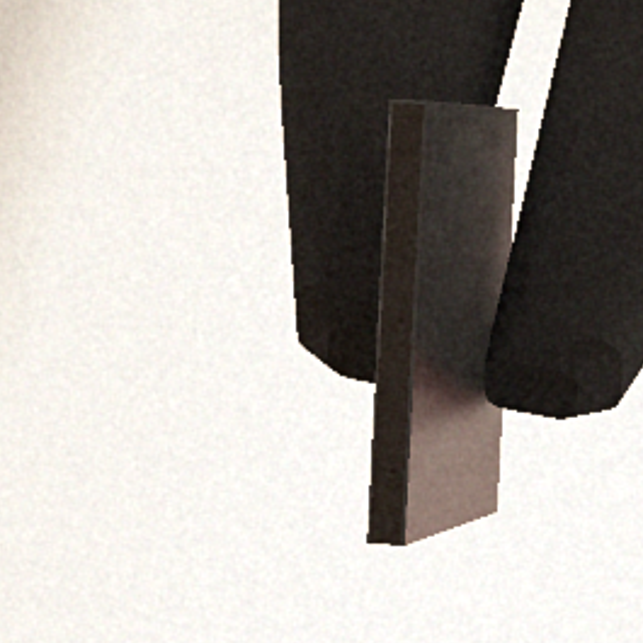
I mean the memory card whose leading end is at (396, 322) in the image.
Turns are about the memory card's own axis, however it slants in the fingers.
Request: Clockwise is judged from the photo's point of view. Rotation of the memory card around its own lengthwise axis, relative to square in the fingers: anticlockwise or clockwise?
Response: Anticlockwise
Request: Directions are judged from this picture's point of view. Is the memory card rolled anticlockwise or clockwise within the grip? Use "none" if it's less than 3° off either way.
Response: Anticlockwise
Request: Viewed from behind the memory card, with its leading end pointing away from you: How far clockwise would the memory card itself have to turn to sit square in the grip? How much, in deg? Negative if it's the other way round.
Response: -8
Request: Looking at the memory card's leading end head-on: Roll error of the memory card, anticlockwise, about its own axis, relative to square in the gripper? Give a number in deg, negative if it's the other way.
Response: 8
